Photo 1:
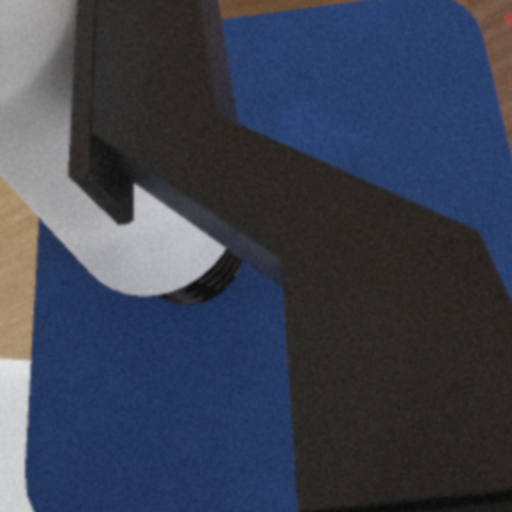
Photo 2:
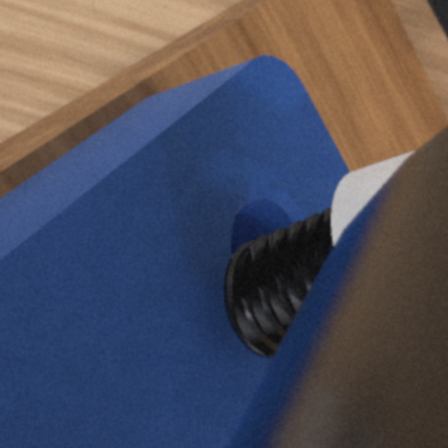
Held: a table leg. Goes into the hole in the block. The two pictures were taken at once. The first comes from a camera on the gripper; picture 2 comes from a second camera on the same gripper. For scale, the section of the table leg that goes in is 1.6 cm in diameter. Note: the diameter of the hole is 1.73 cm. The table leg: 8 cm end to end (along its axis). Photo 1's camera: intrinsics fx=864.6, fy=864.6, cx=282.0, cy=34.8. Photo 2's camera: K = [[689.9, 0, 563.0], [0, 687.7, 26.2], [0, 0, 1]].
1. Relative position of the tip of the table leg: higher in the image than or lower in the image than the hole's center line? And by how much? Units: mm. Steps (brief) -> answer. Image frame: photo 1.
Tip at [193, 252], hole at [198, 182]
Gap along the axis ≈ 3.9 mm
Pushed straight in, it lands at [199, 259]
Its miss has a component of 77.6 px toward the bottom of the picture
Scale that way ≈ 6.42 px/mm
Offset = 77.6 / 6.42 = 12.1 mm
So: lower, 12.1 mm
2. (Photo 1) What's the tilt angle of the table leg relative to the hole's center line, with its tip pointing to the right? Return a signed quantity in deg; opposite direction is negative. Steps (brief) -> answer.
Tip at [193, 252]
50 mm back along its center line: [54, 93]
If it were straight, that would be at [86, 105]
The difference has a component of 34.8 px to the left
At about 10.16 px/mm, that's 34.8 / 10.16 = 3.4 mm
Its rear end leans asin(3.4 / 50) = 4° that way, so its tip points to the right
So: 4
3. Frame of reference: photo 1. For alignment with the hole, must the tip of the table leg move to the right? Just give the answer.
no
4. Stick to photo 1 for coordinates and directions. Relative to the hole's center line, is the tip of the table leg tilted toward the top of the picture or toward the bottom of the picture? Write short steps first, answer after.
Tip at [193, 252]
50 mm back along its center line: [54, 93]
If it were straight, that would be at [86, 105]
The difference has a component of 15.0 px toward the top of the picture
At about 9.56 px/mm, that's 15.0 / 9.56 = 1.6 mm
Its rear end leans asin(1.6 / 50) = 2° that way, so its tip points toward the bottom of the picture
So: down
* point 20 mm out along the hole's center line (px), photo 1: [169, 130]
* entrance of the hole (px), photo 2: [277, 252]
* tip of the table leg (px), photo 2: [262, 298]
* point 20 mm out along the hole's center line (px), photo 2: [396, 214]
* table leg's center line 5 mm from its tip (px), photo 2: [294, 285]
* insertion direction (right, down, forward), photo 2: [-0.93, 0.33, 0.14]
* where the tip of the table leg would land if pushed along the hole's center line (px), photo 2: [237, 306]
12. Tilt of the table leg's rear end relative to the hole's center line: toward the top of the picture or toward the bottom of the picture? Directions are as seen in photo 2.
up
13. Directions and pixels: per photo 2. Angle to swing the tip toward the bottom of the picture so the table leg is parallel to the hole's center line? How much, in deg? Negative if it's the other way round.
-4
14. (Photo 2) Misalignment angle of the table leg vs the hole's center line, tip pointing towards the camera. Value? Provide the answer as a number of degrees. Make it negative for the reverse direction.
0
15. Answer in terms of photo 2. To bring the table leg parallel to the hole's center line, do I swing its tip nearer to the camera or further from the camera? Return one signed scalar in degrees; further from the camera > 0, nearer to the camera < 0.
0
